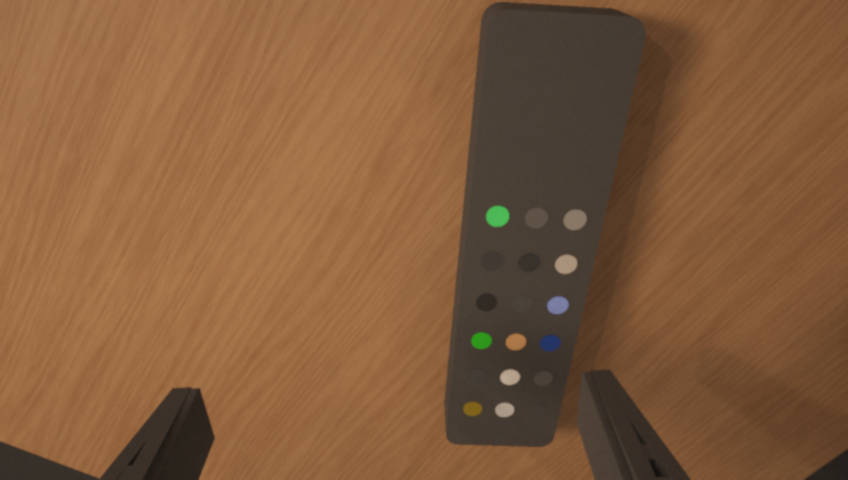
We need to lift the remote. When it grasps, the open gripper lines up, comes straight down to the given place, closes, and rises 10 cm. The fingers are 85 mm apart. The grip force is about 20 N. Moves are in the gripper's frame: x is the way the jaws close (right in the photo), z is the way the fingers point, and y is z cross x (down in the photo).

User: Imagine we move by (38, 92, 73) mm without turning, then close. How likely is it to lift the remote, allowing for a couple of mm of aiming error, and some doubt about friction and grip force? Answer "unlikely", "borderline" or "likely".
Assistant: unlikely

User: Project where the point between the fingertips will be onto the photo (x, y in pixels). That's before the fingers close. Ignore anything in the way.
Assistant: (506, 437)

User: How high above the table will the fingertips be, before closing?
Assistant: 5 mm

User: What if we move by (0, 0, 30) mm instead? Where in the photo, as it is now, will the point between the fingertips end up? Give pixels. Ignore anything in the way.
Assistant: (396, 325)

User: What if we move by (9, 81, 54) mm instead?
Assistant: (437, 458)
